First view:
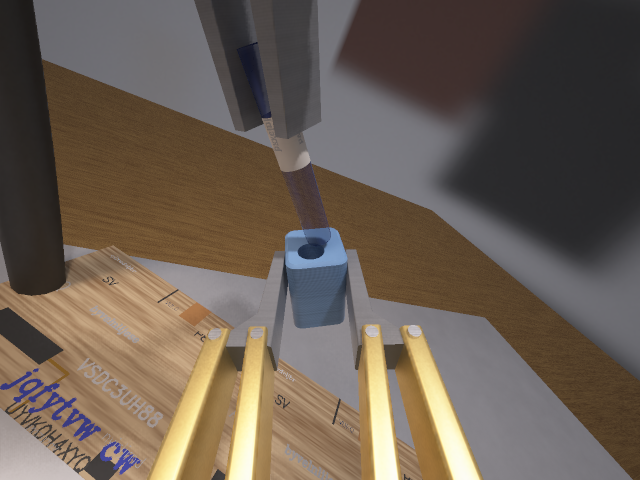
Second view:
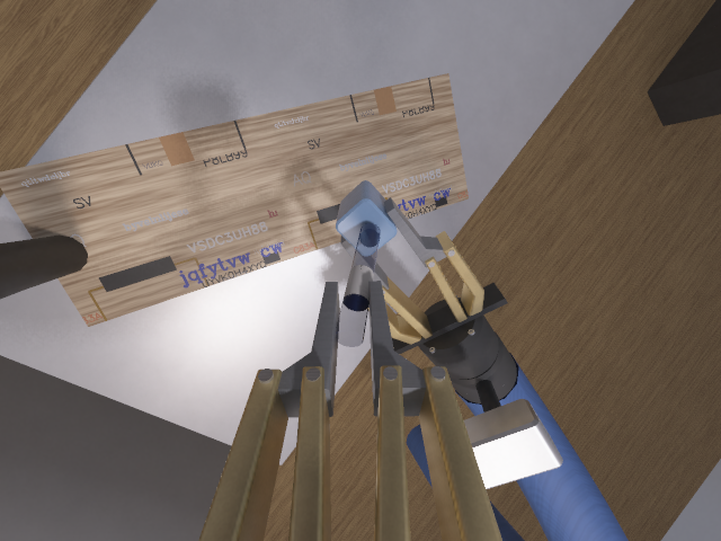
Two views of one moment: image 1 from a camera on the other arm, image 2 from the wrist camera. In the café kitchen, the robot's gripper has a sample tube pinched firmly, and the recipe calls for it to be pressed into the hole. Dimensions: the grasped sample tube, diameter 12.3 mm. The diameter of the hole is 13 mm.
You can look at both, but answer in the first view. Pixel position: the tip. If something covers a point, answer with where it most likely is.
(319, 238)
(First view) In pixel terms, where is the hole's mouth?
(311, 251)
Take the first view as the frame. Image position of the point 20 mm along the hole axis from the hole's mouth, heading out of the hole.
(308, 214)
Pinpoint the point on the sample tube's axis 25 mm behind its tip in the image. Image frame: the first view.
(305, 195)
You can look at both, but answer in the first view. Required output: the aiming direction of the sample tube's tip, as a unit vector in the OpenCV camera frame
[0.25, 0.75, 0.61]
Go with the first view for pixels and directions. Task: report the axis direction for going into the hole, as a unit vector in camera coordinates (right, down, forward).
[0.03, 0.82, 0.57]
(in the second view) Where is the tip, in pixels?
(370, 230)
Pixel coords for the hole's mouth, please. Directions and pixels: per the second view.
(369, 238)
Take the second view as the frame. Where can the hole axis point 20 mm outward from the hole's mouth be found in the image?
(370, 252)
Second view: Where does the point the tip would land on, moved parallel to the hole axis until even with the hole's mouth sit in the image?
(370, 228)
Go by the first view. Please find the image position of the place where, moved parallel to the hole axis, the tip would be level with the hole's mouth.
(319, 244)
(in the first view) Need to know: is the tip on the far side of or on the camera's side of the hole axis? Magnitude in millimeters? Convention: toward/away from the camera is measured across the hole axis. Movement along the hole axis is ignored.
5.1 mm to the far side
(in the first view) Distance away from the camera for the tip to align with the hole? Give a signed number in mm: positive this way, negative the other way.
-5.1
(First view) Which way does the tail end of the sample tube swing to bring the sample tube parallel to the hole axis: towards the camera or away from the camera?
Away
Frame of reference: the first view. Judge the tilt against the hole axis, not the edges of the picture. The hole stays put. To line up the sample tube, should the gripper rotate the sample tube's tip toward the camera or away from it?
Rotate the tip 4° toward the camera.
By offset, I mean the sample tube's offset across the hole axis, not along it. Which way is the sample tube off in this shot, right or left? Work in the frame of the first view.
It's off to the right.
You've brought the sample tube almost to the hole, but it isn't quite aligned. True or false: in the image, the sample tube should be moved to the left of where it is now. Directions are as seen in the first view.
True
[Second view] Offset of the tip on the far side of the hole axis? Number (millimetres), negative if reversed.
-6.7
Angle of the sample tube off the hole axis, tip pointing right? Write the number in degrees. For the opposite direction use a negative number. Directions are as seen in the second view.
8
